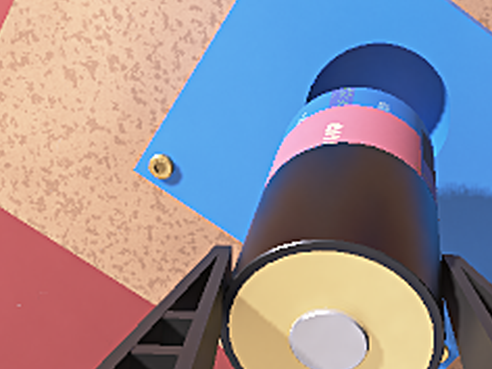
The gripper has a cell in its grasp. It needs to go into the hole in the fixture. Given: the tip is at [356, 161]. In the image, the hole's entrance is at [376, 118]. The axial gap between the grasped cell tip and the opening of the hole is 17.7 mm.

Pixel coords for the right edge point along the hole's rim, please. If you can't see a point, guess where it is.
[450, 120]
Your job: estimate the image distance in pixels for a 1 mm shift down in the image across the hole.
4.2
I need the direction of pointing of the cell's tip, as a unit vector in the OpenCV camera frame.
[0.15, -0.54, 0.83]
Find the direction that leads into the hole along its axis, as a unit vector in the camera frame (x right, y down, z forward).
[0.12, -0.43, 0.89]
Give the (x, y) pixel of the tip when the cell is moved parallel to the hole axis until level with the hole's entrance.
[358, 139]
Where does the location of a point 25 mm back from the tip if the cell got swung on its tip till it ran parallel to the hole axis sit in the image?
[352, 201]
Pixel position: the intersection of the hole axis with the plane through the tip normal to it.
[376, 138]
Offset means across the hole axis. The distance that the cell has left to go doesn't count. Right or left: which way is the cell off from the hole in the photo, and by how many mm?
Left, 4 mm
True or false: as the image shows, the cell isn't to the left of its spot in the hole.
False
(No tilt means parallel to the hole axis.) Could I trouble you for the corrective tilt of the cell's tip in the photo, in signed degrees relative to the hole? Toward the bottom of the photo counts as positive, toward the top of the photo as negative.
+7°
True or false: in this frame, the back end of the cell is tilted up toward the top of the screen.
False
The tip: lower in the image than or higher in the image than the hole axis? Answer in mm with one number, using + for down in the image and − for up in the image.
5
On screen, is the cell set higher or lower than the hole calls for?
lower
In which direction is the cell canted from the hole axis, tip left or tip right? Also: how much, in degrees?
2° right
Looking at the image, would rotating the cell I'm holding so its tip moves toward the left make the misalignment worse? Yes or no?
No
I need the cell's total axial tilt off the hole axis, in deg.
8
